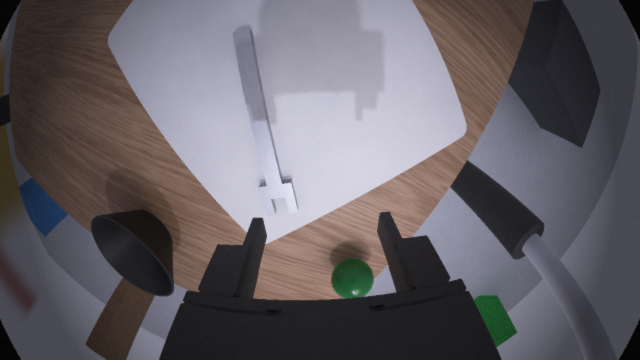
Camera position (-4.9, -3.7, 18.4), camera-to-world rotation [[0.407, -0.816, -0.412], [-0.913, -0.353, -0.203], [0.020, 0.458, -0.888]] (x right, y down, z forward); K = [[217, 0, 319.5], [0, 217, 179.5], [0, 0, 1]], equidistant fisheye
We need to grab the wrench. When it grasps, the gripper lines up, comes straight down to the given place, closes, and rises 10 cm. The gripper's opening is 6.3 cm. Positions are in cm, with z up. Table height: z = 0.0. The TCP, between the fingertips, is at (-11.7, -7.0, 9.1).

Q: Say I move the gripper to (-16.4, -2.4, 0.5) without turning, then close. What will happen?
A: A finger hits the wrench on the way in.

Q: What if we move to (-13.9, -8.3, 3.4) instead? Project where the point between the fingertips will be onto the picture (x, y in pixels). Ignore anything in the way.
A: (323, 205)

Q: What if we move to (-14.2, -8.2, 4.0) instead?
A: (320, 211)

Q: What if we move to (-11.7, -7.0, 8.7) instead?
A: (321, 219)

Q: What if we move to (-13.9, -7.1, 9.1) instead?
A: (307, 250)

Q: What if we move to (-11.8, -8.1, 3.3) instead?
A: (331, 183)

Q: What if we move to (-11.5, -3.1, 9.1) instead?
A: (253, 198)

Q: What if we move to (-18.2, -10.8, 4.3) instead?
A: (328, 254)

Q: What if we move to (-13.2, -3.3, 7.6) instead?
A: (257, 207)
